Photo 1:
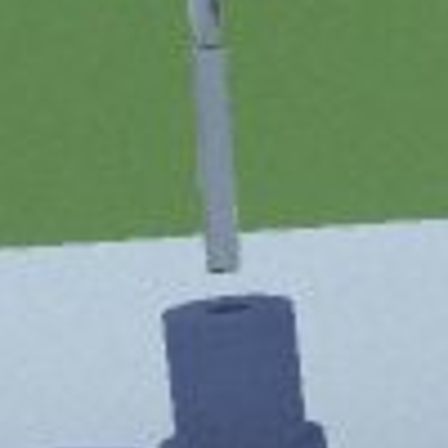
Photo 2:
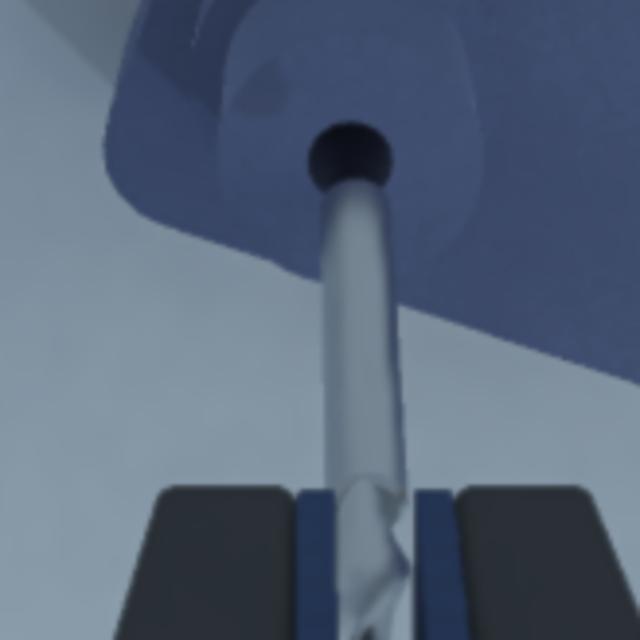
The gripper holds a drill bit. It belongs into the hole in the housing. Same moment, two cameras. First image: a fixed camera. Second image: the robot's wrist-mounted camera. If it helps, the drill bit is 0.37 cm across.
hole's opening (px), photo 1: (227, 308)
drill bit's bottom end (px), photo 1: (223, 272)
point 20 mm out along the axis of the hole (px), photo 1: (208, 128)
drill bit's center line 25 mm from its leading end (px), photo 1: (207, 45)
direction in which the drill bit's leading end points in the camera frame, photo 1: [0.07, 1.00, 0.00]
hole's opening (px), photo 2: (350, 162)
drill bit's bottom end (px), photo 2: (355, 205)
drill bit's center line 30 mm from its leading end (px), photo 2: (370, 589)
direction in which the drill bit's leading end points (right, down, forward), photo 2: [-0.01, -0.53, 0.85]
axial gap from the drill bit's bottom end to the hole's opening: 3.8 mm
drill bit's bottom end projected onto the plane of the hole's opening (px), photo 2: (354, 181)
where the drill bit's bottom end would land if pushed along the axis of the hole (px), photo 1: (227, 306)

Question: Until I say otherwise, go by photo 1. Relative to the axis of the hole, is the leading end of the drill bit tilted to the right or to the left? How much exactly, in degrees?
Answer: left, 2 degrees

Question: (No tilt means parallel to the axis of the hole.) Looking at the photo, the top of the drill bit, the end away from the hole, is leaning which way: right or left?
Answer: right

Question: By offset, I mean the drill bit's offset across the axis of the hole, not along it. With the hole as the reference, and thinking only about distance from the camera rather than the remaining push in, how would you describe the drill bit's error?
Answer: Further from the camera than the target

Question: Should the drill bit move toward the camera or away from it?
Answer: toward

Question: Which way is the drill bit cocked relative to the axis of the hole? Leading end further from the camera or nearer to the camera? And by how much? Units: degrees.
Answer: nearer, 13 degrees

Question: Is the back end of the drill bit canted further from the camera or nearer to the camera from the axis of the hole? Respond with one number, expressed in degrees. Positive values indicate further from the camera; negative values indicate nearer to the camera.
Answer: +13
